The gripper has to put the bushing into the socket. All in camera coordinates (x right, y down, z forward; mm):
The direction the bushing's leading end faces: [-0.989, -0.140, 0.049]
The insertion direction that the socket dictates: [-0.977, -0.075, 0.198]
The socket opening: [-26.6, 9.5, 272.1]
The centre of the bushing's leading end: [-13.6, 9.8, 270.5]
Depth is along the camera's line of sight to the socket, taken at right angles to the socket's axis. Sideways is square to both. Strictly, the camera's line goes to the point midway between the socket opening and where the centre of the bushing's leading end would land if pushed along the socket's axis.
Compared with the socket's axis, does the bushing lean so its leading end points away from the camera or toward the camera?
Toward
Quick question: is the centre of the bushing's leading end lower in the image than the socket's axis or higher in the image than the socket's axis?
Higher
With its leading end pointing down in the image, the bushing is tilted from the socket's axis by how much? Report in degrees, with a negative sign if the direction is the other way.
-3
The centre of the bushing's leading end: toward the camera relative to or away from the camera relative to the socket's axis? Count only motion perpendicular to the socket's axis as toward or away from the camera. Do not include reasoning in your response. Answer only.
Away
